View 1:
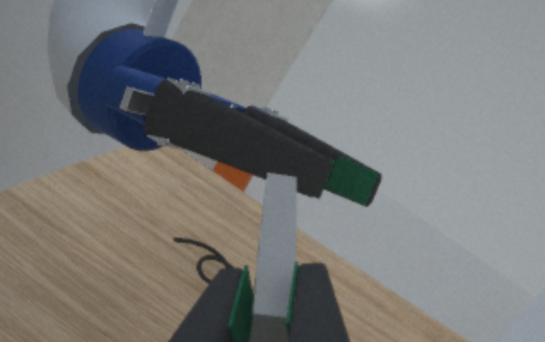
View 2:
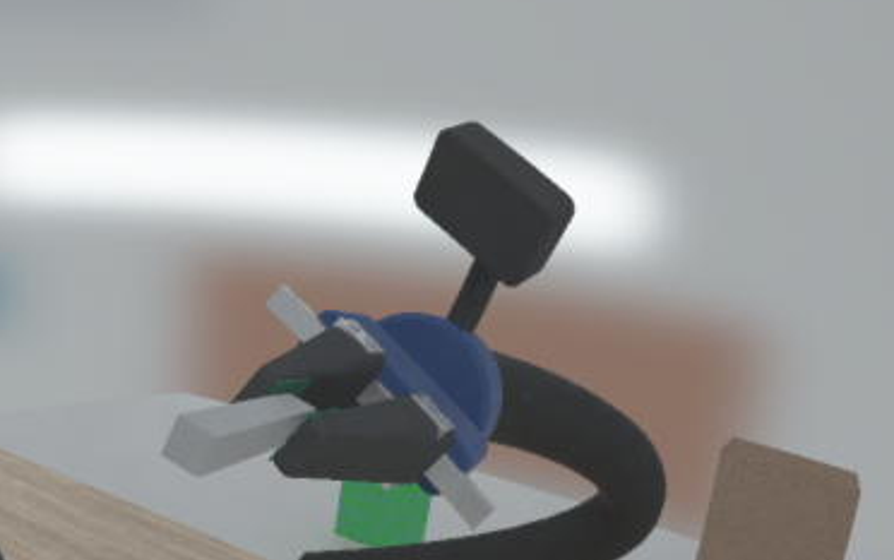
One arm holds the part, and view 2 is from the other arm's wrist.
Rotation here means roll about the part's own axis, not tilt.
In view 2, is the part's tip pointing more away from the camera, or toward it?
toward
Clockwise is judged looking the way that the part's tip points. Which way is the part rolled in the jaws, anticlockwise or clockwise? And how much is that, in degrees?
clockwise, 16.0°
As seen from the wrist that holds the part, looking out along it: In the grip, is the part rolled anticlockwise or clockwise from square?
clockwise
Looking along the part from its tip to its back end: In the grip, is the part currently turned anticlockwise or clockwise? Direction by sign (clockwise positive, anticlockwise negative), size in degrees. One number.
-16.0
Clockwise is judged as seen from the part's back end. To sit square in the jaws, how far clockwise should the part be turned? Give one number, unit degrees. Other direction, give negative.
-16.0
